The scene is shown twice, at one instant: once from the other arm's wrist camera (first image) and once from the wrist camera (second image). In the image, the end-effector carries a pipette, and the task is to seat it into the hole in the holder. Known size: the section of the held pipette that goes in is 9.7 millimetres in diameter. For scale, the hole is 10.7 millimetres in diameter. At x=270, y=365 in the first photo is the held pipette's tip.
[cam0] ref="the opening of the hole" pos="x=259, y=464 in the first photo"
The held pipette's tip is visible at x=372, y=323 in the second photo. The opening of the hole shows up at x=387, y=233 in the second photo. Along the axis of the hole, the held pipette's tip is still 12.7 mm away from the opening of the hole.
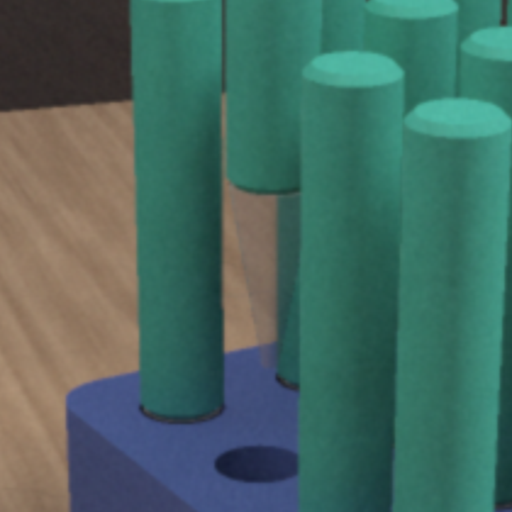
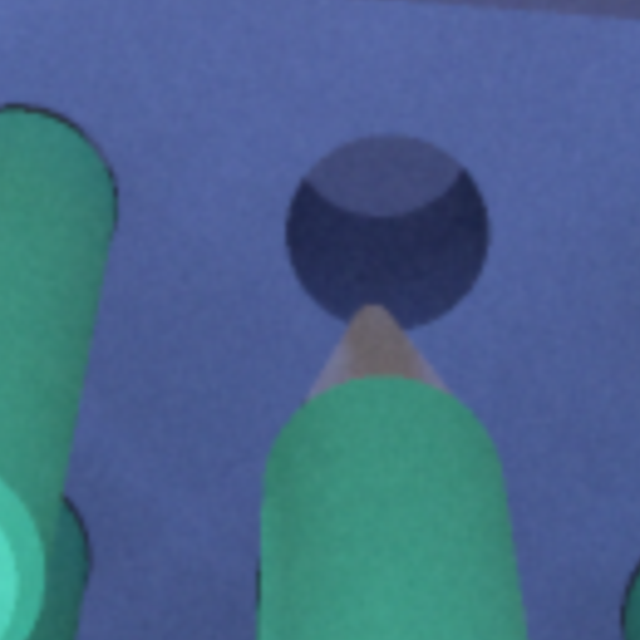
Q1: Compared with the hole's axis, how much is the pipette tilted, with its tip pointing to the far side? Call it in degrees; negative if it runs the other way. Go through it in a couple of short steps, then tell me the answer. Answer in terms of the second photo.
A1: If it were straight, the pipette would be seen about 18° from end-on
It's seen about 18° from end-on
Its tail end leans 18 - 18 = 0°
Final answer: 0
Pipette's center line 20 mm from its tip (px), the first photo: x=271, y=198
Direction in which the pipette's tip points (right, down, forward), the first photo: [0.00, 0.89, 0.46]
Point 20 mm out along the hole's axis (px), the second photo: x=395, y=353
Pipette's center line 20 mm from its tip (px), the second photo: x=381, y=469
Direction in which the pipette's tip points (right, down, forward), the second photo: [0.00, -0.17, 0.99]
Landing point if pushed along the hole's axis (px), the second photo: x=369, y=248
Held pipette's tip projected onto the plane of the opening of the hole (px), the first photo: x=269, y=465
